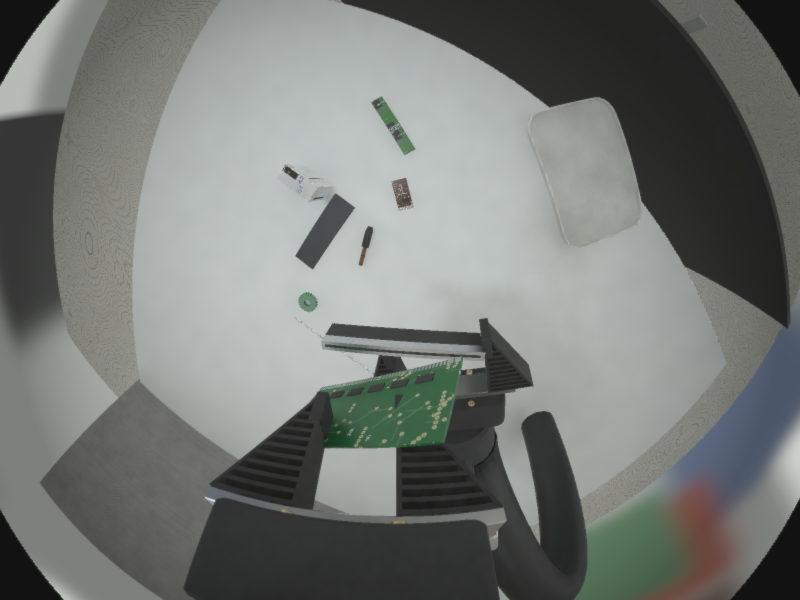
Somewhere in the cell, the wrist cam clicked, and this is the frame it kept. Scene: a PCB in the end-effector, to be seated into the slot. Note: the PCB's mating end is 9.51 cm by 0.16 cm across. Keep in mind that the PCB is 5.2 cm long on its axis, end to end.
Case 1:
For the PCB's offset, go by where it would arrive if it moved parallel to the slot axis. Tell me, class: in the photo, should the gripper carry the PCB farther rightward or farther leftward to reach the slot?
It should carry it farther rightward.

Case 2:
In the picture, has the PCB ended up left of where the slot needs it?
Yes

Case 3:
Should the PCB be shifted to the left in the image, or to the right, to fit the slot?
It should be shifted to the right.

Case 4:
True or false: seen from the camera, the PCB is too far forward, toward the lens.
False

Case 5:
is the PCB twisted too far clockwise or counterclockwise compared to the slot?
counterclockwise

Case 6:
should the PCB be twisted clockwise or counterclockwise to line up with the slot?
clockwise

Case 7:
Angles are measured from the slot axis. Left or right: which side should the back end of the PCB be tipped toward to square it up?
Right

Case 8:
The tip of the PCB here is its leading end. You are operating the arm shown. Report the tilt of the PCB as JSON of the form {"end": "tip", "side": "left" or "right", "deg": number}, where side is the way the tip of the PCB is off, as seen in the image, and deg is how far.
{"end": "tip", "side": "right", "deg": 12}

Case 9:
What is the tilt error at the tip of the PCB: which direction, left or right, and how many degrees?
Right, 12°

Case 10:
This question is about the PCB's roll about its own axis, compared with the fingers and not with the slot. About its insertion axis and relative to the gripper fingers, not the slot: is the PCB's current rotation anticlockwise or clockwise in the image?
anticlockwise

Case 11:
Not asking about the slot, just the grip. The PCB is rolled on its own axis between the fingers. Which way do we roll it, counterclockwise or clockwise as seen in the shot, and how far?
Clockwise, 28°

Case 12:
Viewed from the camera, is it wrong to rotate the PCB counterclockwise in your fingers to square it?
Yes
